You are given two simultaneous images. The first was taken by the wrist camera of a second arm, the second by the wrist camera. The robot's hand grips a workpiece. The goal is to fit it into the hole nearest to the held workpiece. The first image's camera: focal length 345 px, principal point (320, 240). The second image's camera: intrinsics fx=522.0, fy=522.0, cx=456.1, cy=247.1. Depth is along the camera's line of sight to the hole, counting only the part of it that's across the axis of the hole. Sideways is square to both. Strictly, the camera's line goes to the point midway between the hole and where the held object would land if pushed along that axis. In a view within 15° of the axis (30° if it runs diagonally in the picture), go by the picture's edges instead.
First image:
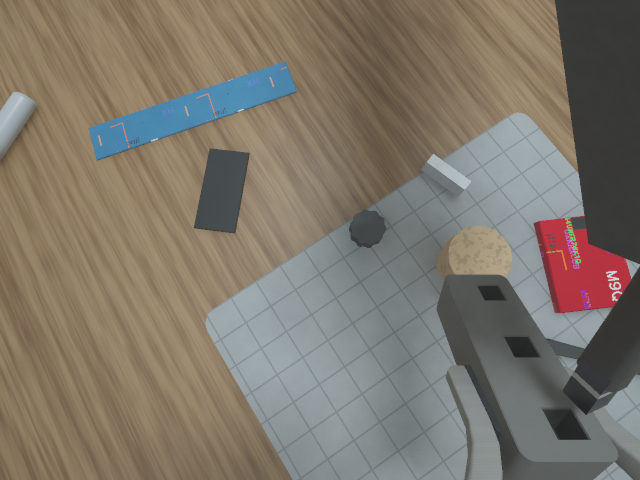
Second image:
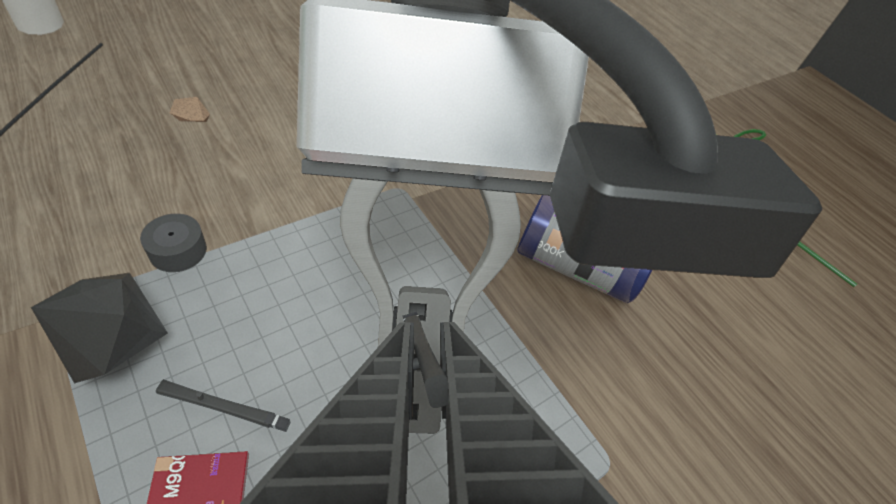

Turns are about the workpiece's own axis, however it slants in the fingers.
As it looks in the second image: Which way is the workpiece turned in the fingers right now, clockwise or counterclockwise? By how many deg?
Counterclockwise, 14°
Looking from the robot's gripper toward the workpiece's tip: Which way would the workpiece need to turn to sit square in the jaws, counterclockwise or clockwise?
Clockwise
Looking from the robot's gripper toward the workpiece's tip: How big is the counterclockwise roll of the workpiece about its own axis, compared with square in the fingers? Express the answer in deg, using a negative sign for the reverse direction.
+14
